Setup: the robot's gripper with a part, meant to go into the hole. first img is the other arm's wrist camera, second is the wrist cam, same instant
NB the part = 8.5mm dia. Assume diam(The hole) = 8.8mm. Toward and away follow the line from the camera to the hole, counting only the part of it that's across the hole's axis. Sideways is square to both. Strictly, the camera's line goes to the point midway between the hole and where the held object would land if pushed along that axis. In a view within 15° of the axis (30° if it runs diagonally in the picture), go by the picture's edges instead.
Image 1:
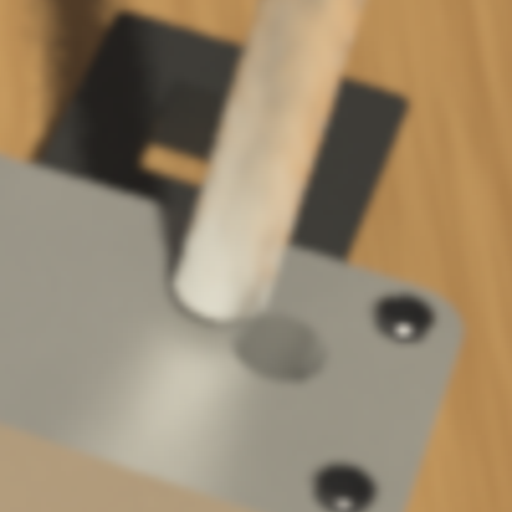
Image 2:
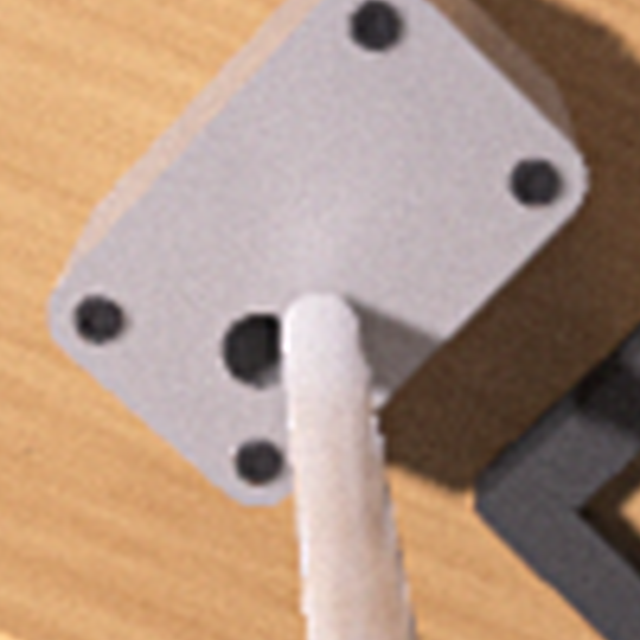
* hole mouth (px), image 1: (278, 347)
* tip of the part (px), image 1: (221, 289)
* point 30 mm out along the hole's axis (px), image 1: (373, 119)
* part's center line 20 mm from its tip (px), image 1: (270, 130)
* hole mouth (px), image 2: (260, 351)
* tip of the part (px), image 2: (320, 331)
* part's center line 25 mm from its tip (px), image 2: (330, 401)
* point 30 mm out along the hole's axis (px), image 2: (244, 439)
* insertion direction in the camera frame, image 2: [-0.01, -0.42, 0.91]
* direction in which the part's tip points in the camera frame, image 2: [-0.07, -0.42, 0.90]
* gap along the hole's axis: 2.1 mm
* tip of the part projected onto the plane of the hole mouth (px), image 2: (320, 325)
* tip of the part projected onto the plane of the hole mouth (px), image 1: (215, 305)

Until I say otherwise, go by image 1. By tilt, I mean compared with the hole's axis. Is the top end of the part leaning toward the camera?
No

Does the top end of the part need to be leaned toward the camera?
Yes

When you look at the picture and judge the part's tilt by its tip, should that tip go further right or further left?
The tip should go further left.

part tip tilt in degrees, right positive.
2.8

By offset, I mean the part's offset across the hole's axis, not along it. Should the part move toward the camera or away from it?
toward
